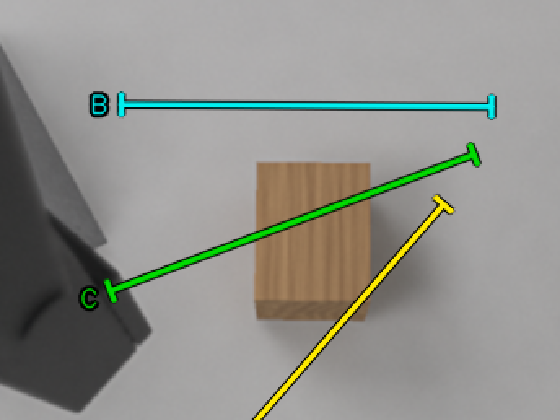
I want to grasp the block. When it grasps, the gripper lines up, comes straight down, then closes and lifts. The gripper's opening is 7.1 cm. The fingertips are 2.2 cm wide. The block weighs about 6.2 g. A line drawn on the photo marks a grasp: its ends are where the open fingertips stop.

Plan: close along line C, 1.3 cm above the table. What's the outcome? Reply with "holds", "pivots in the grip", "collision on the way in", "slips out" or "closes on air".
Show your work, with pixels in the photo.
Open fingertips: (110, 290) and (473, 154)
Way in: clear.
The fingers overlap it by 0.7 cm from their tips.
Width at the pads: 2.6 cm
Once gripped, the pads press on it head-on.
Weight: about 6.2 g
Center of mass: (312, 243), 0.4 cm horizontally from the middle of where it's gripped
The pads can hold that.
Answer: holds
